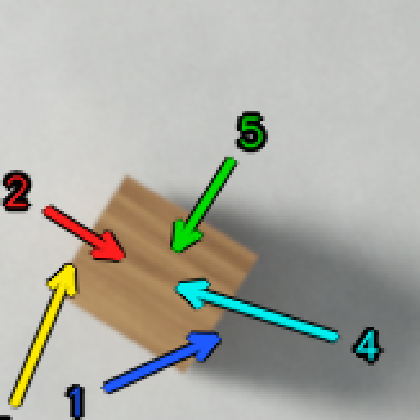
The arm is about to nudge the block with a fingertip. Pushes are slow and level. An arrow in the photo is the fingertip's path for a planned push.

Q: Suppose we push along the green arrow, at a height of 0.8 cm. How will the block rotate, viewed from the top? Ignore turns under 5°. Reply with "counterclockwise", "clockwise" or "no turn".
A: no turn
